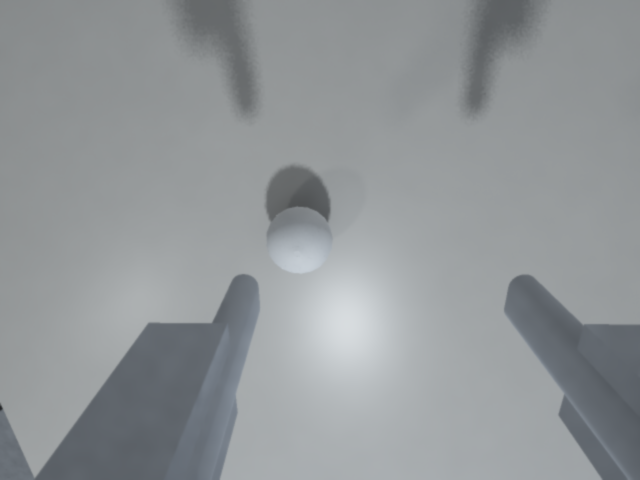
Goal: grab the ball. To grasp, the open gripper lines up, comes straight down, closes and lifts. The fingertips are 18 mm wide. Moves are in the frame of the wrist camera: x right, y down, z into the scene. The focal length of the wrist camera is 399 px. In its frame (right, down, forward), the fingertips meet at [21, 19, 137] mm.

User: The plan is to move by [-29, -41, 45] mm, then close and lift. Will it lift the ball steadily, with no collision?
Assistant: No.
